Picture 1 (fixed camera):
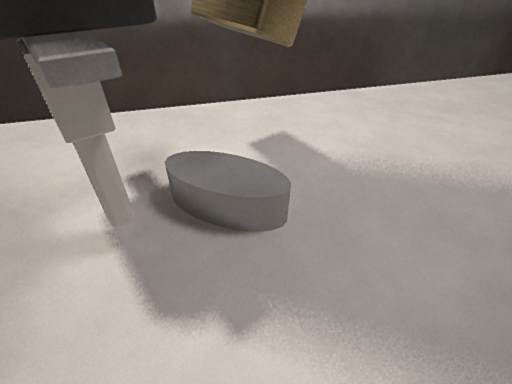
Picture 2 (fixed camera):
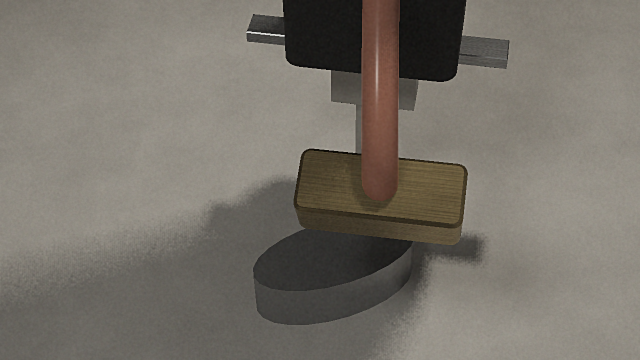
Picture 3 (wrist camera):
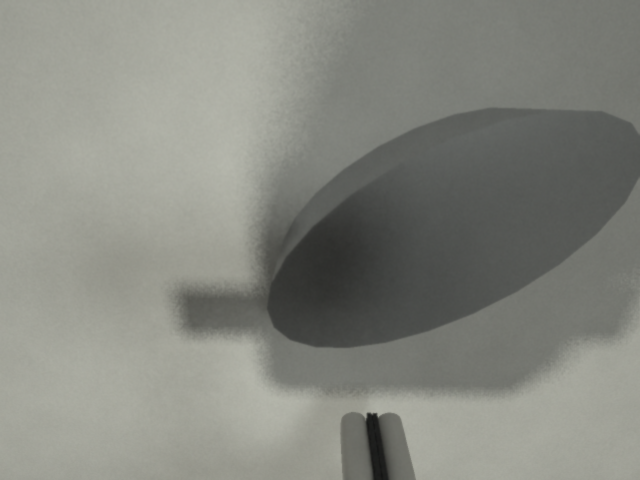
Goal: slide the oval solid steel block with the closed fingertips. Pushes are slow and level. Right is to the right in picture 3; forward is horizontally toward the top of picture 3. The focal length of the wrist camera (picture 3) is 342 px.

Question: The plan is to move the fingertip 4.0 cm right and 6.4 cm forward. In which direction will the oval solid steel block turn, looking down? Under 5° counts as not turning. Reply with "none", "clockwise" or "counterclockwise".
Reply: counterclockwise
